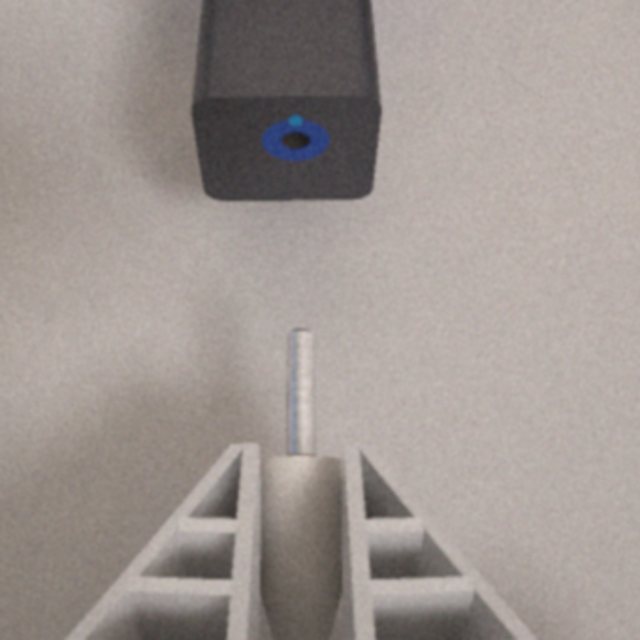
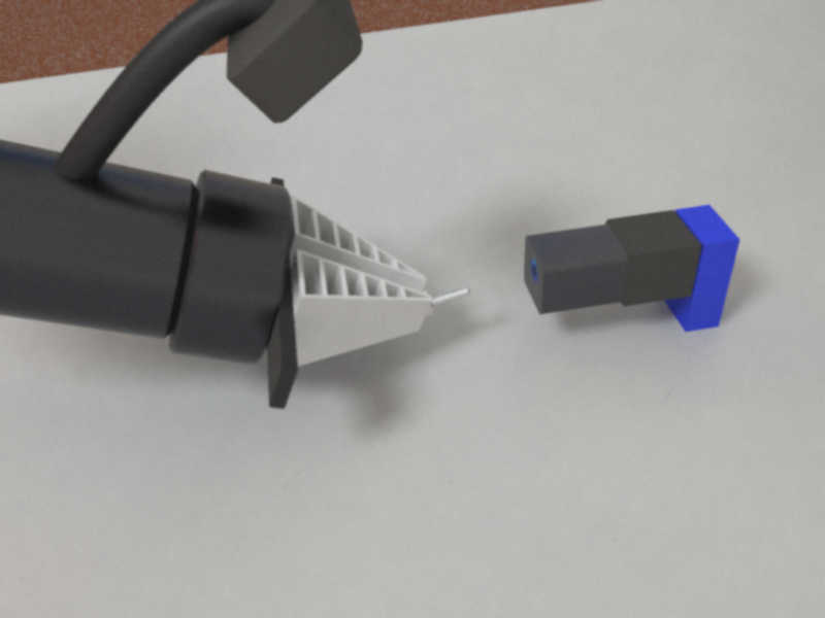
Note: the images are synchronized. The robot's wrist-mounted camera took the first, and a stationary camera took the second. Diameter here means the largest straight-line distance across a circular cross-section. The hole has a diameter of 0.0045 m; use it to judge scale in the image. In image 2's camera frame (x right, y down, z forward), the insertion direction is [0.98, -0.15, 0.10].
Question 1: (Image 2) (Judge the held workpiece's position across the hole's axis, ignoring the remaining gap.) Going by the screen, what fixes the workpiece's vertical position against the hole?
Bring it higher
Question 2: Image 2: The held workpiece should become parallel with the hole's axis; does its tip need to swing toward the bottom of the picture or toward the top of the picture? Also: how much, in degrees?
9 degrees down
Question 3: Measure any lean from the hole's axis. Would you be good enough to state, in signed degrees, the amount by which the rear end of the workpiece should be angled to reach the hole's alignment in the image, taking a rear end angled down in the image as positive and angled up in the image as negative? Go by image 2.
-9°
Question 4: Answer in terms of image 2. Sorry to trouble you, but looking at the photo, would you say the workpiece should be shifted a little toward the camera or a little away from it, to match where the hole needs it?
toward
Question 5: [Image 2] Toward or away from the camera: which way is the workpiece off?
Away from the camera
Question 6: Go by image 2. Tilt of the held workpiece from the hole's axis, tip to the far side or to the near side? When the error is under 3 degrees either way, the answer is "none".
near side
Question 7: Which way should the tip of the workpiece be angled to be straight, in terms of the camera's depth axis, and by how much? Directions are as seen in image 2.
Away from the camera, 8°
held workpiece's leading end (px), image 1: (301, 330)
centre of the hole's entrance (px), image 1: (295, 140)
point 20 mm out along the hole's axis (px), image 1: (296, 254)
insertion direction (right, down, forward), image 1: [-0.01, -0.81, 0.58]
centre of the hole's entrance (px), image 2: (534, 271)
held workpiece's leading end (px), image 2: (469, 290)
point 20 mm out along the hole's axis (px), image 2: (489, 277)
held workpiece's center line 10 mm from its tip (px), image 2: (447, 297)
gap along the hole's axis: 29.3 mm
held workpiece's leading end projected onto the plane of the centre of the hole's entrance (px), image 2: (534, 280)
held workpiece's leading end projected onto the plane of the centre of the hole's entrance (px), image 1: (299, 159)
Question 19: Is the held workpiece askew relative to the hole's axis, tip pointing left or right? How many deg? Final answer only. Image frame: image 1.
1 degree right
